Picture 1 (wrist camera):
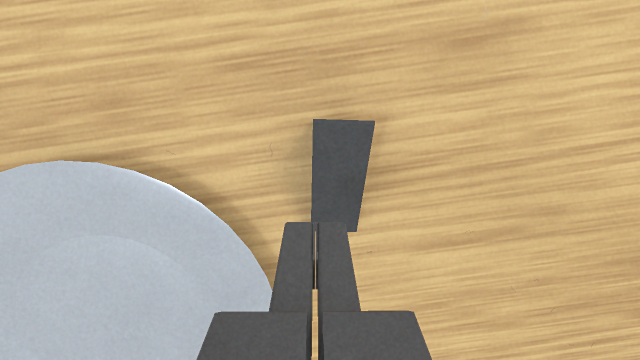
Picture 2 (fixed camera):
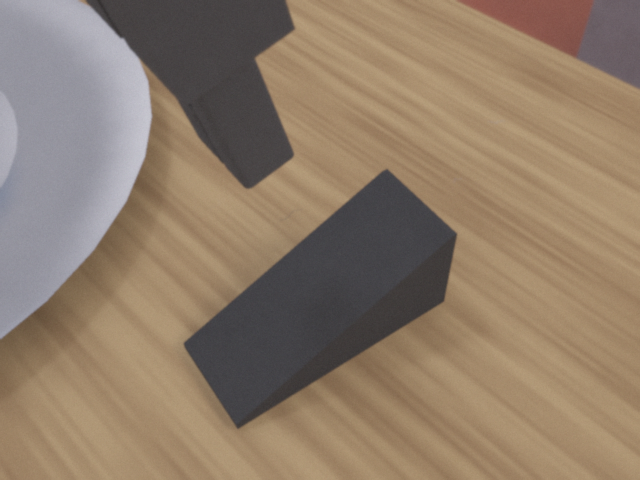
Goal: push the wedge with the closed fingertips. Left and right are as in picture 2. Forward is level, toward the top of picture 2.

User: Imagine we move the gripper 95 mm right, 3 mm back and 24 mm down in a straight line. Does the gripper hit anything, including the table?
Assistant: No
